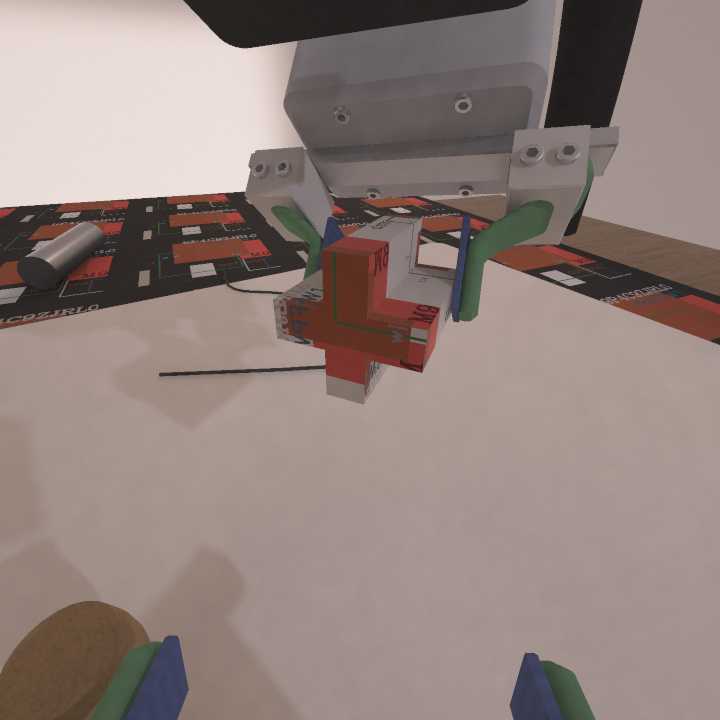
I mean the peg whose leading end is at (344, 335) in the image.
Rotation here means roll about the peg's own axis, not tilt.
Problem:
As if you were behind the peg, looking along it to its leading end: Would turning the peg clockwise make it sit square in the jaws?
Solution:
Yes

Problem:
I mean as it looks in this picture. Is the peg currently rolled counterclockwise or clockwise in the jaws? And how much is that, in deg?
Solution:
Clockwise, 5°

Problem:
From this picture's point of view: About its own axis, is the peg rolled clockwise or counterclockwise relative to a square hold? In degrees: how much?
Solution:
Clockwise, 5°

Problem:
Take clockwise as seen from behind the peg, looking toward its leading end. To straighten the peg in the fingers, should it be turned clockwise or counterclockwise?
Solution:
Clockwise
